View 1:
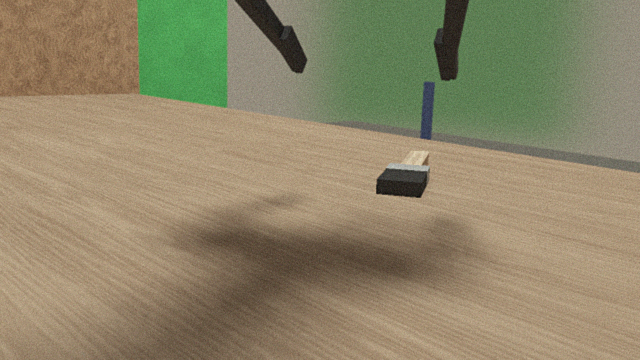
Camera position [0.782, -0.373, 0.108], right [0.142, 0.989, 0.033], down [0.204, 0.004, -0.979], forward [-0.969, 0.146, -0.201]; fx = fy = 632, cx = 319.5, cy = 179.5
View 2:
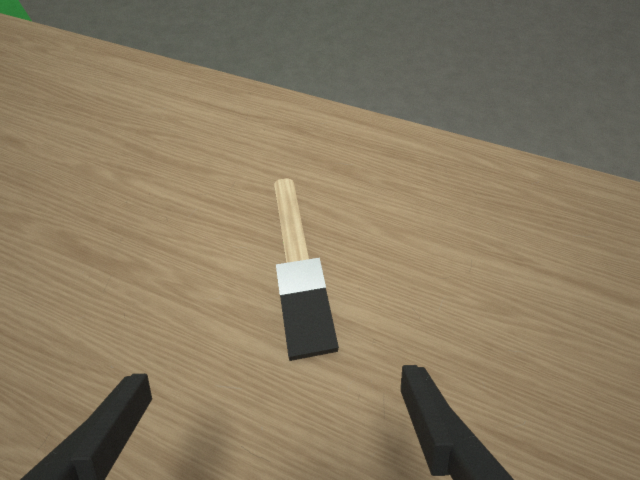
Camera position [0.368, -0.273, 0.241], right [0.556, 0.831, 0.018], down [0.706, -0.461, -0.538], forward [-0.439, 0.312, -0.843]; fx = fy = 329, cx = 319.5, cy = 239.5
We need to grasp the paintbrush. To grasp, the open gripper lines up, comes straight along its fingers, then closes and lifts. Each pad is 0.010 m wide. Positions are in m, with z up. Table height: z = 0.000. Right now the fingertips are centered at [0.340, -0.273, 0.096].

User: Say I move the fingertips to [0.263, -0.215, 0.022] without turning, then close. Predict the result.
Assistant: The fingers miss it, and close on air.
